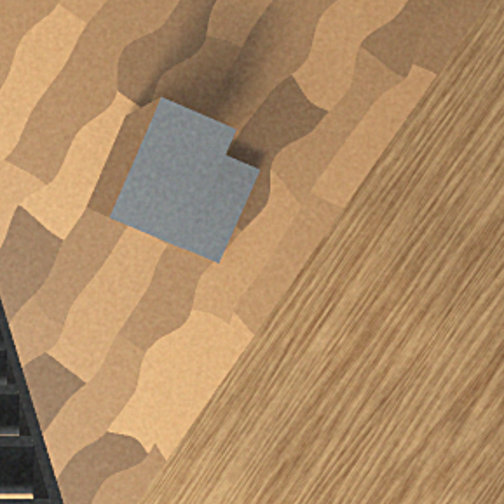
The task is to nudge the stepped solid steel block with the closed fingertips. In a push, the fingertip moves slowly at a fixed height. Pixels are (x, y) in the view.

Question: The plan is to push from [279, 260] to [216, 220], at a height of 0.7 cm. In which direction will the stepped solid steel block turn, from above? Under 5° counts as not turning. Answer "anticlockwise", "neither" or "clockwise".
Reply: neither
